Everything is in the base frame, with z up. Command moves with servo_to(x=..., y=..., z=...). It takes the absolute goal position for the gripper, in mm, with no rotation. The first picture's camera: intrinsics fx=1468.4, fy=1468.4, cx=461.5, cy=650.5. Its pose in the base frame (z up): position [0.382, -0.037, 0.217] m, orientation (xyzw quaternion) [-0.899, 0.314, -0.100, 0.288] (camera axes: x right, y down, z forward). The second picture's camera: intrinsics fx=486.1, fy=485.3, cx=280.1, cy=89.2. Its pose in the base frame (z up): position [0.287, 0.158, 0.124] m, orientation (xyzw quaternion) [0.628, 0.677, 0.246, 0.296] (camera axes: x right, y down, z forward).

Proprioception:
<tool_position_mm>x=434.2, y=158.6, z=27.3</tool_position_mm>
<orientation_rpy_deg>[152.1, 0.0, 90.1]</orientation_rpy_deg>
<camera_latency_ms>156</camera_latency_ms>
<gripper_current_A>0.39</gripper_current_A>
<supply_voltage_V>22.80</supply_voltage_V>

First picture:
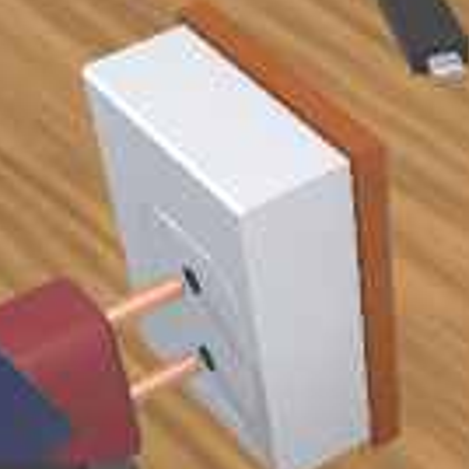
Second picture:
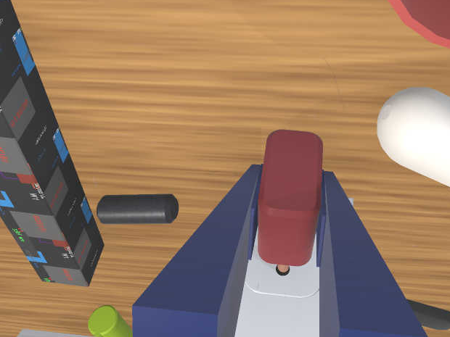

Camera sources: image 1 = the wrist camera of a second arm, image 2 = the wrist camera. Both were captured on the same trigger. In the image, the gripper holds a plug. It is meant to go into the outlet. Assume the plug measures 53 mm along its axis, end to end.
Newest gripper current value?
0.39 A
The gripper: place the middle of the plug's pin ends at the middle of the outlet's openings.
servo_to(x=436.5, y=158.5, z=26.9)
